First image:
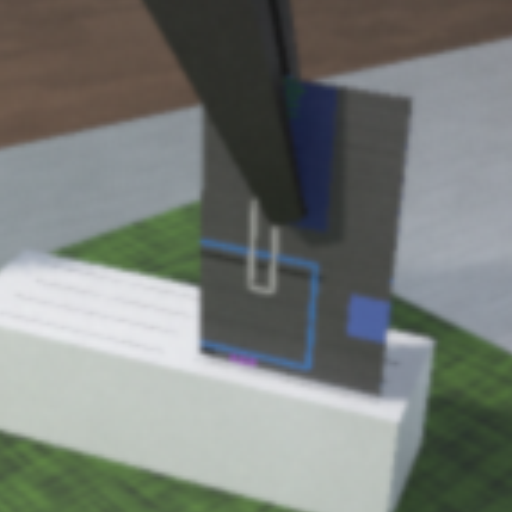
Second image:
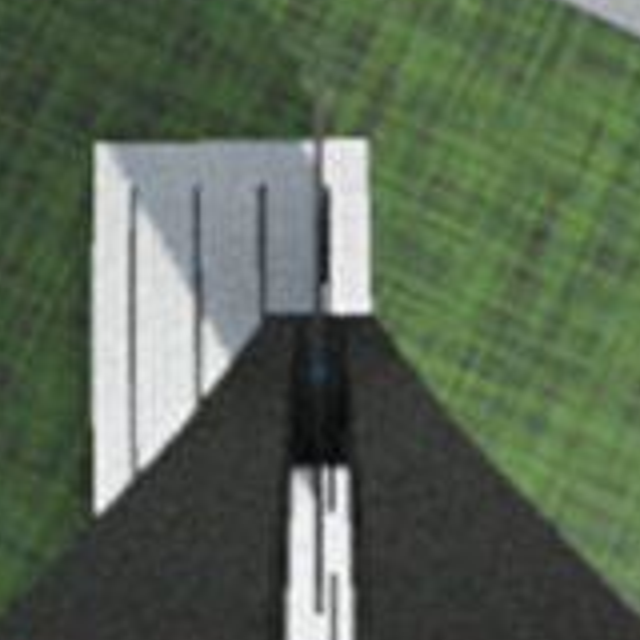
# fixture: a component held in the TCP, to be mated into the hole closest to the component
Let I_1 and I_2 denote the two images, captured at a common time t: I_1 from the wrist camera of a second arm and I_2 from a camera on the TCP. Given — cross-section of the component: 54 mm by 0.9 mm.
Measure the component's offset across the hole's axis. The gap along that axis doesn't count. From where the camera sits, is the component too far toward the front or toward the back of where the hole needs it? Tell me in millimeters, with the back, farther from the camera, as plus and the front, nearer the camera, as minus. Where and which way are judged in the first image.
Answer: +1.2 mm

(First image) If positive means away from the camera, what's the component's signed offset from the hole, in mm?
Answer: +1.2 mm

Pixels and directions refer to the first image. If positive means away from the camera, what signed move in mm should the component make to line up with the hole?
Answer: -1.2 mm
